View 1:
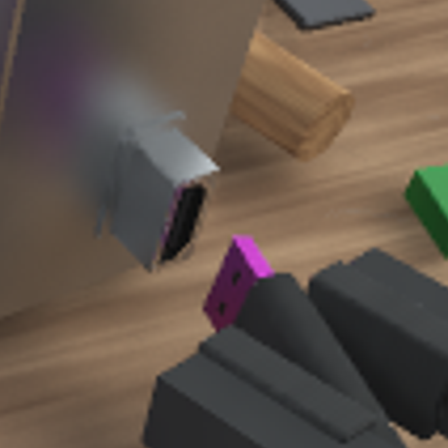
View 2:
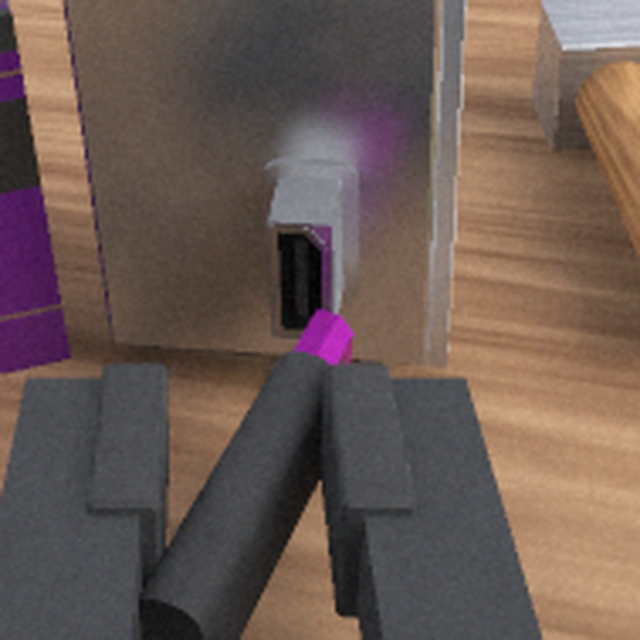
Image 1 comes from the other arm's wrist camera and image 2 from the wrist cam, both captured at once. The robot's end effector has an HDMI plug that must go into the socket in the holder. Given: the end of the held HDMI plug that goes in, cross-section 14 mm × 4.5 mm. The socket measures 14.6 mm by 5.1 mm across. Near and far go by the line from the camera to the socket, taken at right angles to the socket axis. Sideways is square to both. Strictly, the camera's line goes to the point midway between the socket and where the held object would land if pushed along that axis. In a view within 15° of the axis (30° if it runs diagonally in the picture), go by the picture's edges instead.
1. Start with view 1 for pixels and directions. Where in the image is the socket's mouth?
(183, 222)
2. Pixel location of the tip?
(230, 271)
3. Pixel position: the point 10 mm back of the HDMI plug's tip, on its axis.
(260, 318)
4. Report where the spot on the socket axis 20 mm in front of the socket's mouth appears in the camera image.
(270, 310)
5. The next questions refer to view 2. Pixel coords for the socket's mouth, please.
(300, 283)
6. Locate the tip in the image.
(333, 357)
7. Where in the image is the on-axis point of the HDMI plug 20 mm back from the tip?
(272, 470)
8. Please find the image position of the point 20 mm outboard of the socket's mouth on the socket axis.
(276, 391)
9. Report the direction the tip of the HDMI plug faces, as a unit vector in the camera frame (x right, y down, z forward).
[0.40, -0.58, 0.71]
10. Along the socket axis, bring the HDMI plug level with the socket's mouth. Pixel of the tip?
(340, 320)
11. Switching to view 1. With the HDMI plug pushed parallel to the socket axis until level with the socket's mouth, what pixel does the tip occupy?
(200, 240)
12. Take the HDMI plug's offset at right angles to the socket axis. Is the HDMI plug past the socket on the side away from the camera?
Yes
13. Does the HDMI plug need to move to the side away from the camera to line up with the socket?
No
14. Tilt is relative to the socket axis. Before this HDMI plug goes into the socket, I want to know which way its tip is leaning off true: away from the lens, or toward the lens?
Away from the lens
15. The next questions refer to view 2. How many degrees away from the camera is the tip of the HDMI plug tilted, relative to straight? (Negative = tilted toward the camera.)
-2°
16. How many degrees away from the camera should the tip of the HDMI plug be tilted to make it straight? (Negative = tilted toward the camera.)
2°
